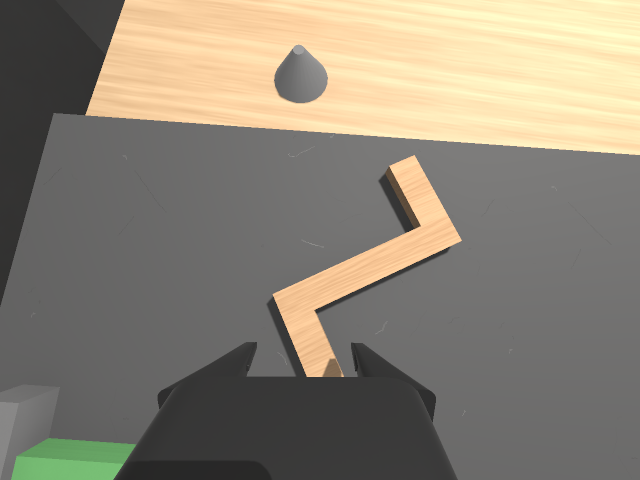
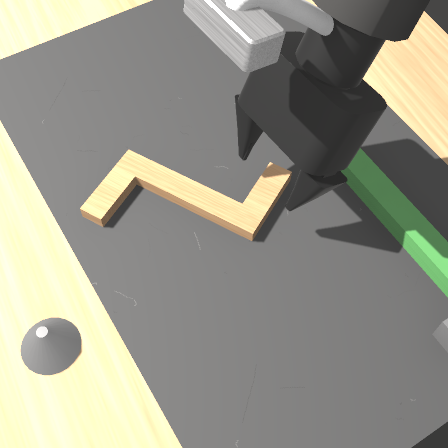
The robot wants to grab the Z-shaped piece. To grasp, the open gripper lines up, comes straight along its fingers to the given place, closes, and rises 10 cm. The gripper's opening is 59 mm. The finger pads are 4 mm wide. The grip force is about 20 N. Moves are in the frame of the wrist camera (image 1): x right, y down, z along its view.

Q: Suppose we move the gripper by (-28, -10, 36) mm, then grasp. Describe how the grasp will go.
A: A finger hits the Z-shaped piece on the way in.
